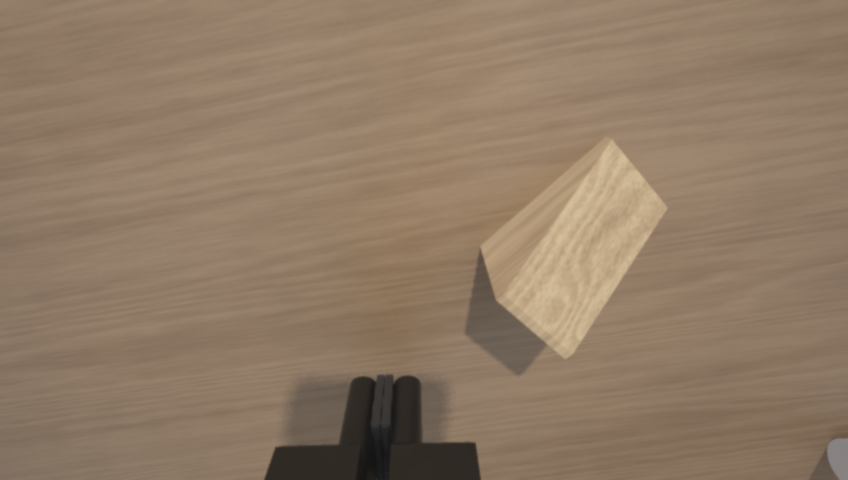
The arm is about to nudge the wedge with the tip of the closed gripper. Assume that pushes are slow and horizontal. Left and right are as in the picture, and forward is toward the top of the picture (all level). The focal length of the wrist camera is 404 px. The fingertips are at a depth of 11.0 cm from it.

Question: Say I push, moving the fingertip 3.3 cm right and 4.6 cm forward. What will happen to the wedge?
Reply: It slides, and turns clockwise by about 45° (seen from above).

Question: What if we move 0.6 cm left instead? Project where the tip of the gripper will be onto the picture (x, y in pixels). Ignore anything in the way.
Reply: (364, 403)
